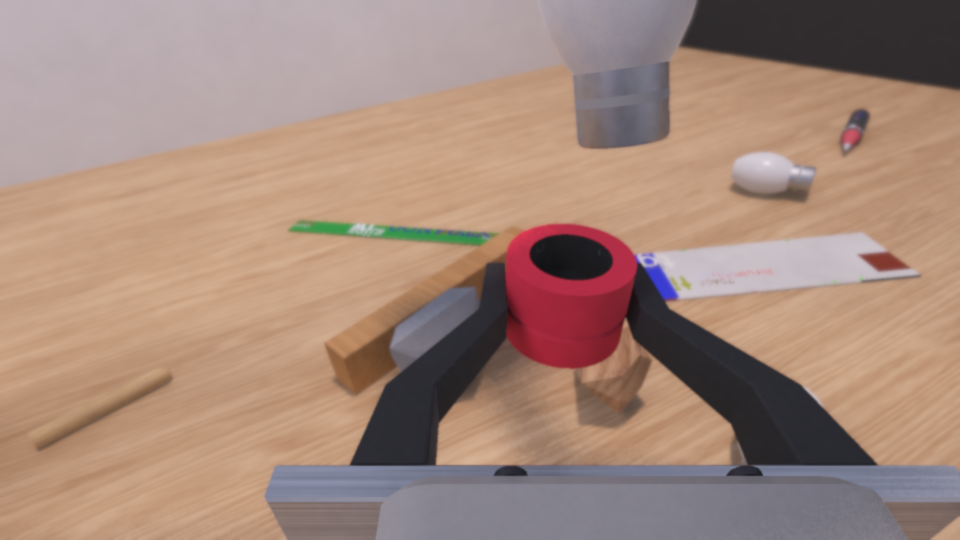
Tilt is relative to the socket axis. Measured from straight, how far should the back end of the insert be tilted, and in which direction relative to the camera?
12°, toward the camera
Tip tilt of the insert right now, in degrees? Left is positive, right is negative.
-12°
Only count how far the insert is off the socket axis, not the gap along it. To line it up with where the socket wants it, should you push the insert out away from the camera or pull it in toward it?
Push out
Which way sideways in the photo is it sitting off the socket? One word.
right
